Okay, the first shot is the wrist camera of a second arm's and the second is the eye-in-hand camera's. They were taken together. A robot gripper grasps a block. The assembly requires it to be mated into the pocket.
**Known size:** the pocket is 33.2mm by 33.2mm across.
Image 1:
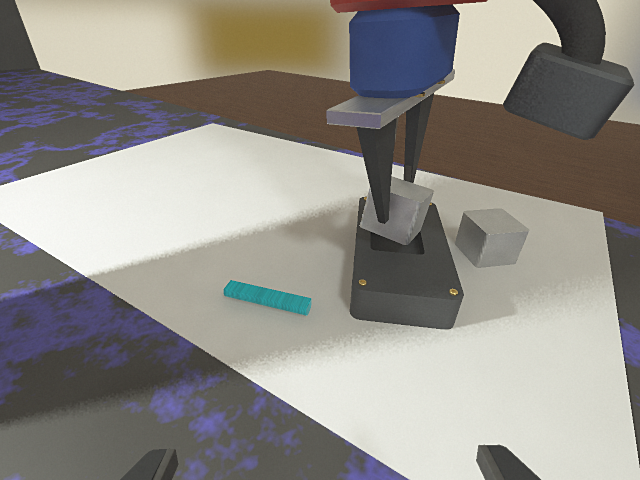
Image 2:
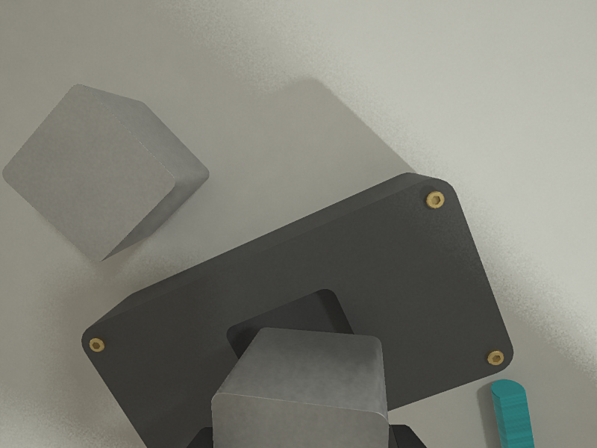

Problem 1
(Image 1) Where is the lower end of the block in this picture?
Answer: (390, 228)

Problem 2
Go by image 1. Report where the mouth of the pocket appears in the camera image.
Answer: (396, 237)

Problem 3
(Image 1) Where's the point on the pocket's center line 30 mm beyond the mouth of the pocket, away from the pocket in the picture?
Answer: (403, 196)

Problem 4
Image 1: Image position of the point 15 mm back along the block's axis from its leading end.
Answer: (397, 206)

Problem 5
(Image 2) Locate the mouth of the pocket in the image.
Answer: (300, 357)

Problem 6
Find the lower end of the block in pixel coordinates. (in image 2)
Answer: (317, 389)

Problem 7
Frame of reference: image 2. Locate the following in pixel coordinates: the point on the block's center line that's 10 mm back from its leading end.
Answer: (311, 415)

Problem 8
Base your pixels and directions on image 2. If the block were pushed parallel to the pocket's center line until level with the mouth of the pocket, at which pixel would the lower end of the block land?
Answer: (317, 367)

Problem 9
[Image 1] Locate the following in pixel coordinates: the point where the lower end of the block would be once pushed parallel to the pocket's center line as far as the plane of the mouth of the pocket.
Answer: (389, 239)

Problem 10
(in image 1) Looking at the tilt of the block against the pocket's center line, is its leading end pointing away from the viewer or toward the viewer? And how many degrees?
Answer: 7 deg toward

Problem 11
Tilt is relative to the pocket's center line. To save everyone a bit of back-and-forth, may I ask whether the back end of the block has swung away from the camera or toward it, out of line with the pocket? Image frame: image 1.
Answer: Away

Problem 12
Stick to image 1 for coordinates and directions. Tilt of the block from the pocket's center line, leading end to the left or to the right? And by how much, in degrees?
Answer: 7 deg left

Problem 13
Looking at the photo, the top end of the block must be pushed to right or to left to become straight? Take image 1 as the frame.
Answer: left

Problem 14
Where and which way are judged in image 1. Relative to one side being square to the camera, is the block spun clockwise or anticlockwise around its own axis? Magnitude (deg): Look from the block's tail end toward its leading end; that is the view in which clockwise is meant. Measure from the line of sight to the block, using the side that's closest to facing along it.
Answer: 14 deg clockwise

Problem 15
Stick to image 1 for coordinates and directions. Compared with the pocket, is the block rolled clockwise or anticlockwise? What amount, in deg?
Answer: 24 deg clockwise

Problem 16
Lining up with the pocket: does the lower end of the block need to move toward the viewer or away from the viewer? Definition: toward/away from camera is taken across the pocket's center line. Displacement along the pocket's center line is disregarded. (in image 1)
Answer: away

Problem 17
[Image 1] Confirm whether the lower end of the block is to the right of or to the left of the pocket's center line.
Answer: left

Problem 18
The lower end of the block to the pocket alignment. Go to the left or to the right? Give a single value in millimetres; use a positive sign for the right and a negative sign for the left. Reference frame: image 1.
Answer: 4
